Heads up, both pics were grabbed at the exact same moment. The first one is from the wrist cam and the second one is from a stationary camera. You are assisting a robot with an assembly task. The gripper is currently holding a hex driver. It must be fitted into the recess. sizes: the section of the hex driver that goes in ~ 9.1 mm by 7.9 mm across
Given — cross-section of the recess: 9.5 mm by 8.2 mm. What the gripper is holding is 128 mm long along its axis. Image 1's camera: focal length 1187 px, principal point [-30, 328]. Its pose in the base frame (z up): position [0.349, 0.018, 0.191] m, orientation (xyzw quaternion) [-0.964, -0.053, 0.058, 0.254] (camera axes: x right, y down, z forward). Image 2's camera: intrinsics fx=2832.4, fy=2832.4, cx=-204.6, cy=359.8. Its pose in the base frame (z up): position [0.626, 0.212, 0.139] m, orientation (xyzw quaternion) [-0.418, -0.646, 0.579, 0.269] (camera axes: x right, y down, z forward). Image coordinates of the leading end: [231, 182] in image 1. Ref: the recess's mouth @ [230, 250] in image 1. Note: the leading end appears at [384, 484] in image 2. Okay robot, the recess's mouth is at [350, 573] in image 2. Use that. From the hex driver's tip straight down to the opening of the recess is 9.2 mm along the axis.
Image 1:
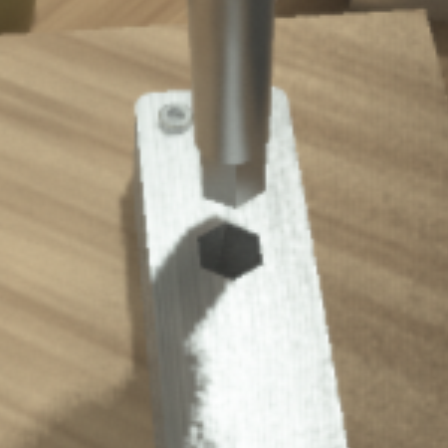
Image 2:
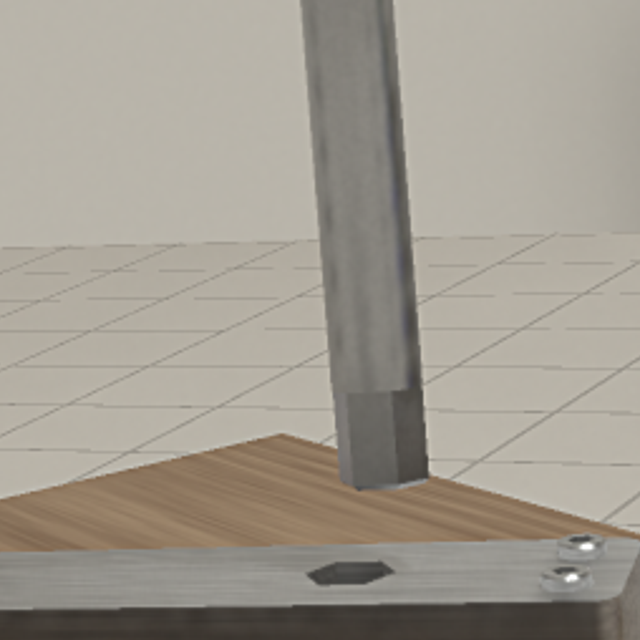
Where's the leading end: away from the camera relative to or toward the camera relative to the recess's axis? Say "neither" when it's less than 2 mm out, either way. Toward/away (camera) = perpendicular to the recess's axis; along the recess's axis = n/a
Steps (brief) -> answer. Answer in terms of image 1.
Image 1: leading end at [231, 182], recess at [230, 250]
Image 2: leading end at [384, 484], recess at [350, 573]
Let g be the gap along the axis, d the offset away from image 1's camera, and s the offset to the right in image 1
s ≈ -1.3 mm
In image 1 it looks 8.6 mm out along the axis: 0.56 g + 0.83 d + 0.01 s = 8.6
In image 2 it looks 8.6 mm out along the axis: 0.96 g - 0.13 d - 0.24 s = 8.6
Solving: g = 9.2 mm, d = 4.2 mm
So: away
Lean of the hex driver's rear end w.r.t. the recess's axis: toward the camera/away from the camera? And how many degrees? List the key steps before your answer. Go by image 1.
Leading end at [231, 182]
30 mm back along its center line: [230, 17]
If it were straight, that would be at [261, 13]
The difference has a component of 6.1 px toward the camera
At about 6.95 px/mm, that's 6.1 / 6.95 = 0.9 mm
Its rear end leans asin(0.9 / 30) = 2° that way, so its leading end points away from the camera
So: 2 degrees toward
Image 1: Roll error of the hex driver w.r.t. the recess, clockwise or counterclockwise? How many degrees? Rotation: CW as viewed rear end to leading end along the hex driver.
0 degrees
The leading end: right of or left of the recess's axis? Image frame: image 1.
left
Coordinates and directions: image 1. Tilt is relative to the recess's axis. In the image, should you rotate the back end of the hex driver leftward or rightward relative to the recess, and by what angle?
Rightward, 6°
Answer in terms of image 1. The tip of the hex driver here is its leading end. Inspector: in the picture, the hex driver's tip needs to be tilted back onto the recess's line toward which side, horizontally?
Left
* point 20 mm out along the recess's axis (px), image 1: [247, 157]
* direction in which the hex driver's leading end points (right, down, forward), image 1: [0.19, 0.49, 0.85]
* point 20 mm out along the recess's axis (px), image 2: [330, 383]
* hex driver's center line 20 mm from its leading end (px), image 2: [369, 288]
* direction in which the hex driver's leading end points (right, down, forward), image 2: [0.10, 0.99, 0.09]
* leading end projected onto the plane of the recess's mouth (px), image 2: [393, 571]
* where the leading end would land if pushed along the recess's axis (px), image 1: [224, 223]
